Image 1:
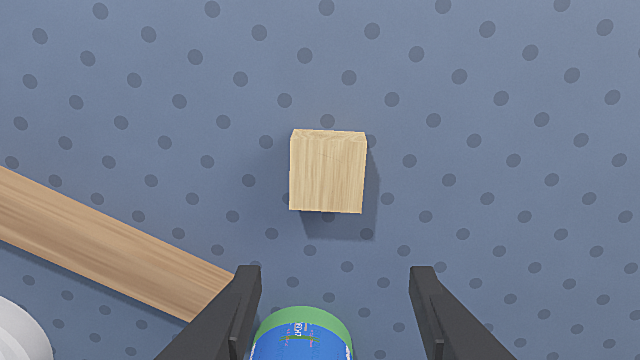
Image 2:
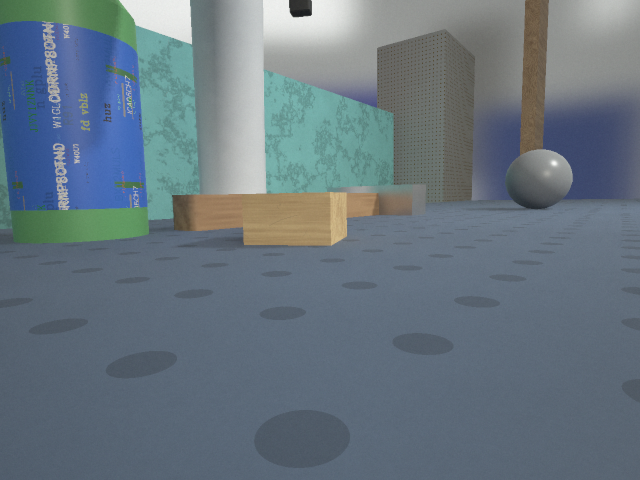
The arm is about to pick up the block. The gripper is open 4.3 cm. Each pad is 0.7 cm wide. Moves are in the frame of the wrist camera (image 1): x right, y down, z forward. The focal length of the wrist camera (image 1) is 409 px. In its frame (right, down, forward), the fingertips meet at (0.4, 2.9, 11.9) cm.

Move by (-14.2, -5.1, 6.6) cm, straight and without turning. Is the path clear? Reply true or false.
true
